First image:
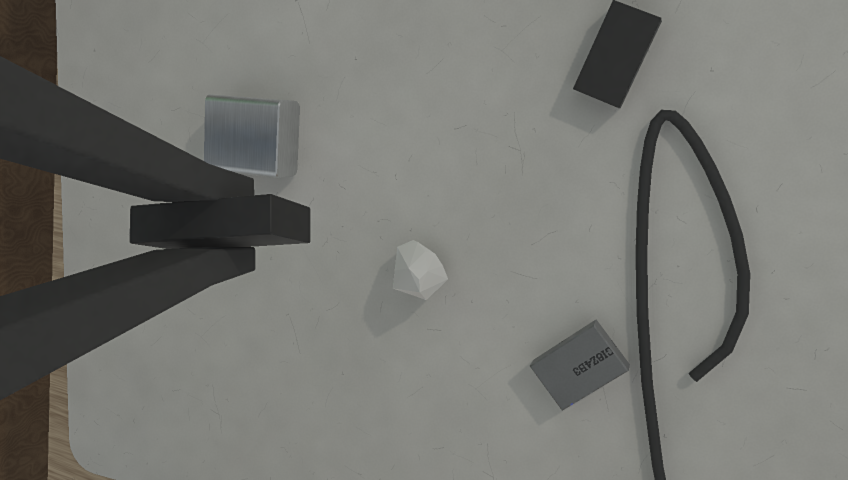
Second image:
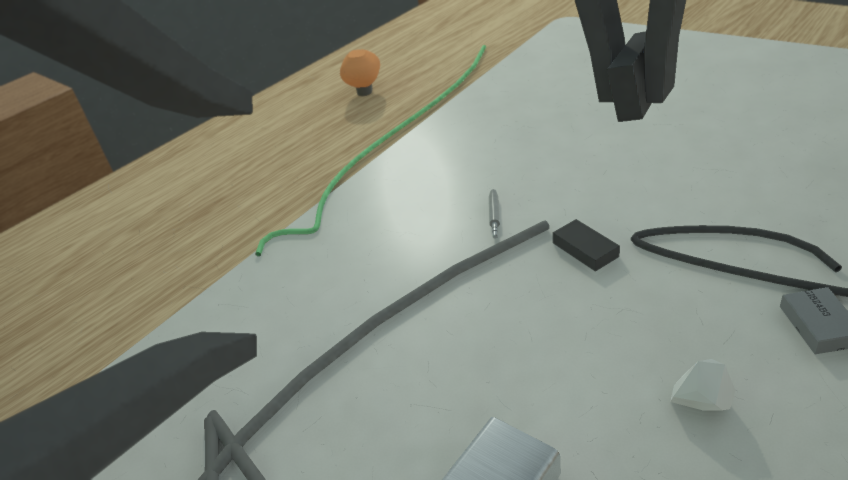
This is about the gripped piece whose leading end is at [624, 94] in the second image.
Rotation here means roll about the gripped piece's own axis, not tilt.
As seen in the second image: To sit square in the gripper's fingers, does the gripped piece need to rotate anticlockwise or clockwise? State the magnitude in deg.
8° clockwise

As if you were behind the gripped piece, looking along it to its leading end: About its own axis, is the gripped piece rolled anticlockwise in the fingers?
no

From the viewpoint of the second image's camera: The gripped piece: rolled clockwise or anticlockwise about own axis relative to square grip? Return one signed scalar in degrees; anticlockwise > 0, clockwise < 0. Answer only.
8
